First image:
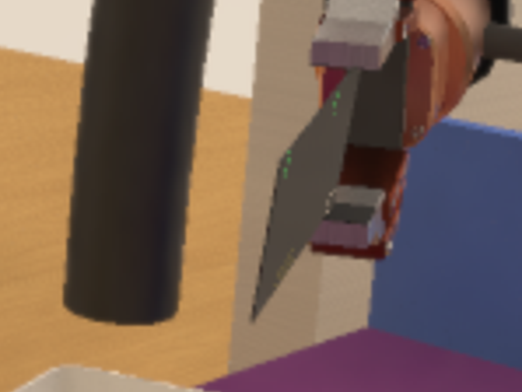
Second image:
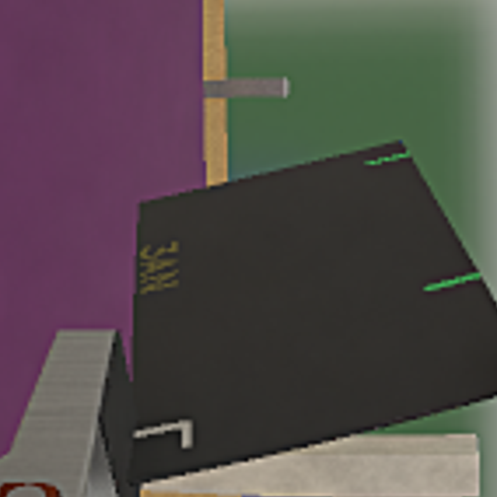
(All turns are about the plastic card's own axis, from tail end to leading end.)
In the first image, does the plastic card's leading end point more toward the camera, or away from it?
Toward

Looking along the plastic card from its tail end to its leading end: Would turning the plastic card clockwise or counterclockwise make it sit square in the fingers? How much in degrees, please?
8.6° clockwise
